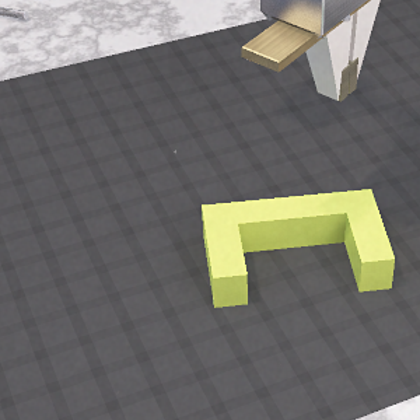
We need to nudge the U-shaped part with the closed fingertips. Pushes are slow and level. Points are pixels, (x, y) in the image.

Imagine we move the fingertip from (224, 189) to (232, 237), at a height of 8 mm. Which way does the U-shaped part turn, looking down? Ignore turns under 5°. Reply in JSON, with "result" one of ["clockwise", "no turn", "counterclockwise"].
{"result": "counterclockwise"}
